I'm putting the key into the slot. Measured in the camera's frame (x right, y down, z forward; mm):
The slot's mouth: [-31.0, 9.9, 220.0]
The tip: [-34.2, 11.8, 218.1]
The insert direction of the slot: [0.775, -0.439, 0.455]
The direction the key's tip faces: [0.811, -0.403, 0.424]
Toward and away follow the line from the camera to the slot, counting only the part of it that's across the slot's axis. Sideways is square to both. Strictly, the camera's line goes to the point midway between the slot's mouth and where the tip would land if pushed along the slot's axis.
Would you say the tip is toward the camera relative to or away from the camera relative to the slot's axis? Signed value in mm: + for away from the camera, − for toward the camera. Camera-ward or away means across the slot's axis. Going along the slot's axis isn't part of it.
0.0
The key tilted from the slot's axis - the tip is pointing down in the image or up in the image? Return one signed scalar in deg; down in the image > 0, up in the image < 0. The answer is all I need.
+3
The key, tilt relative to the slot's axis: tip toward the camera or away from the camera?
Toward
